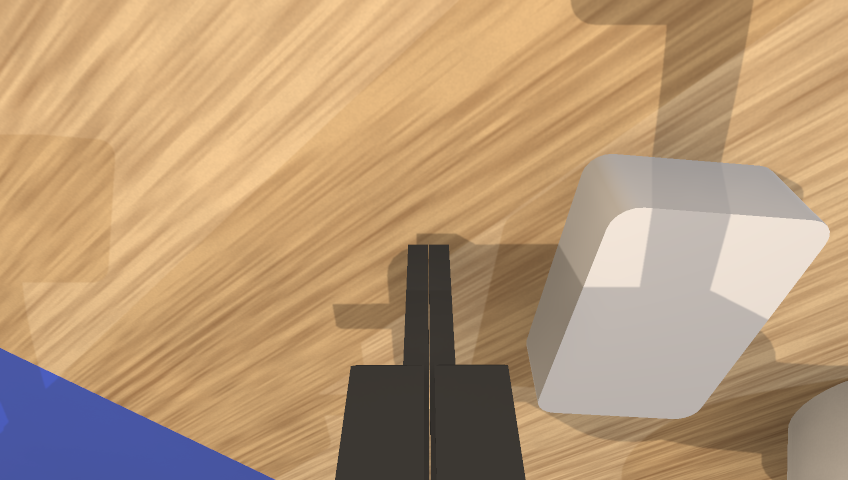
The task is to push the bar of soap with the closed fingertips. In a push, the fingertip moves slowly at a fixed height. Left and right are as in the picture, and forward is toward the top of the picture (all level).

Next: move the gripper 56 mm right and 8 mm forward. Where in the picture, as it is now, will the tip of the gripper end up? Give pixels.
(626, 251)

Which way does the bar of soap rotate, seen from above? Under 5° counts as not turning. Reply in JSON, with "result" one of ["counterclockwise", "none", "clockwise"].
{"result": "clockwise"}
